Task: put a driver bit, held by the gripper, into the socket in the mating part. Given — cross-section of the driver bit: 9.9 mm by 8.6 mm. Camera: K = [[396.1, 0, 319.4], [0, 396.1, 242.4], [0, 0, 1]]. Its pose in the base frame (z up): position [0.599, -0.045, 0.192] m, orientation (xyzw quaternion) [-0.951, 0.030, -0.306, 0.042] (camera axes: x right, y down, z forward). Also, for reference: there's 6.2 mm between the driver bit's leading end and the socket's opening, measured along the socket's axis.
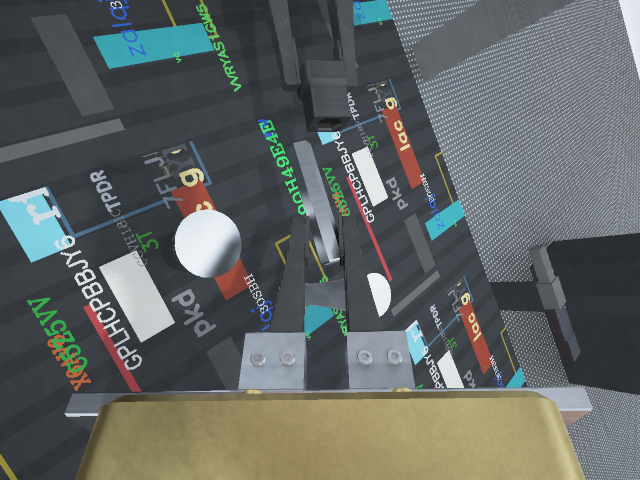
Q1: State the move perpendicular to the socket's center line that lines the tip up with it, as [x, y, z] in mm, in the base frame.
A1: [9.8, 0.8, 8.4]
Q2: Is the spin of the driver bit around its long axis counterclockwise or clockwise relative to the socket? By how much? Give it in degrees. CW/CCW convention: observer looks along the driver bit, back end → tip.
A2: 8° counterclockwise
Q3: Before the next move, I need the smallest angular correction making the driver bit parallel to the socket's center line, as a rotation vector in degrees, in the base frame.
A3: [6, -1, -7]
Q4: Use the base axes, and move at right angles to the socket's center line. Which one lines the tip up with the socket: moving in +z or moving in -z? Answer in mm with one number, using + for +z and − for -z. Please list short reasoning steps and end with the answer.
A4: Move right ≈ 12.9 mm, along [0.79, 0.06, 0.61]
Move away from the camera ≈ -0.7 mm, along [0.61, -0.07, -0.79]
z: 12.9 × 0.61 + -0.7 × -0.79 = 8.4 mm
Answer: +8.4
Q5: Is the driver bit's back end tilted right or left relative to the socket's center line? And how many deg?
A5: 9° right
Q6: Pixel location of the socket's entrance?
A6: [328, 124]
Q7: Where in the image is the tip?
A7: [298, 145]
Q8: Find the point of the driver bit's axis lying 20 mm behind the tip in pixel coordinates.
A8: [312, 192]
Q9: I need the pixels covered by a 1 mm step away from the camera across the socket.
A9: 1.1
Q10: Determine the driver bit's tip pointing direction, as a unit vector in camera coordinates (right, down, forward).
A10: [-0.29, -0.95, 0.15]
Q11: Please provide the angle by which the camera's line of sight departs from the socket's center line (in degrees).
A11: 66
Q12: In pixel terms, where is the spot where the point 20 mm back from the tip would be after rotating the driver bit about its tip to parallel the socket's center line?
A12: [304, 193]
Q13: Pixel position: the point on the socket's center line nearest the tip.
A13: [330, 139]
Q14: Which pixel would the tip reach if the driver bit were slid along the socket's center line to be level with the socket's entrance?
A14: [296, 130]
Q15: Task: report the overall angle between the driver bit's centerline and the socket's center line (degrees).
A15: 9
